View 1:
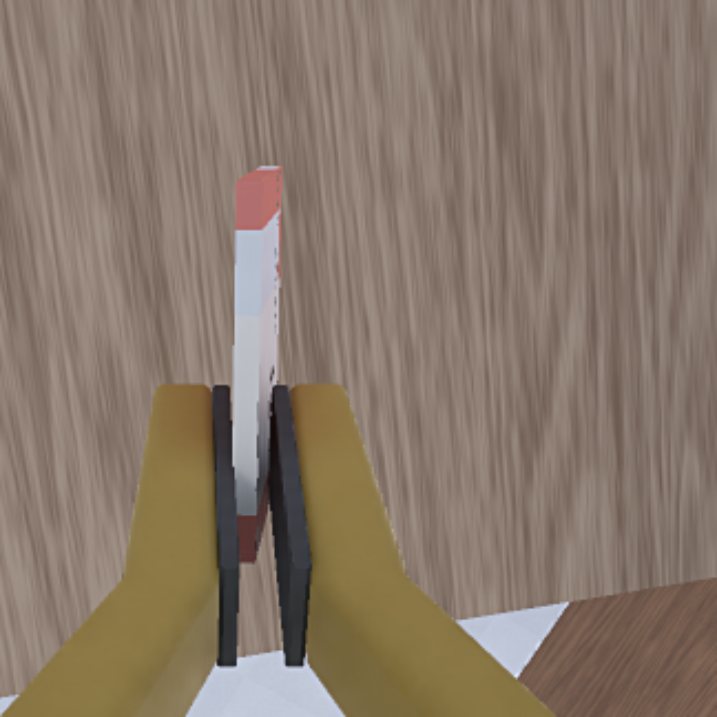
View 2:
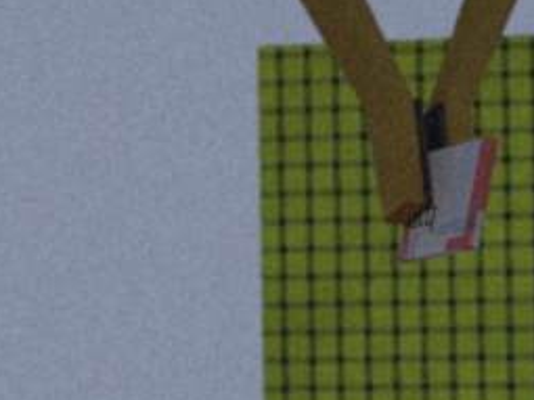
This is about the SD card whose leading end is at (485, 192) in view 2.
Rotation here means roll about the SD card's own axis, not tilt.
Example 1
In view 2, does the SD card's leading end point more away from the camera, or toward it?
Toward
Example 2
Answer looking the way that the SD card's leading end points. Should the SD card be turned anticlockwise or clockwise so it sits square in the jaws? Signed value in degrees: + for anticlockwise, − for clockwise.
-8
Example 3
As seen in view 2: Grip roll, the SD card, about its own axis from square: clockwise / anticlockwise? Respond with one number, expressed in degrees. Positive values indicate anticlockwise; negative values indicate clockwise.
-8
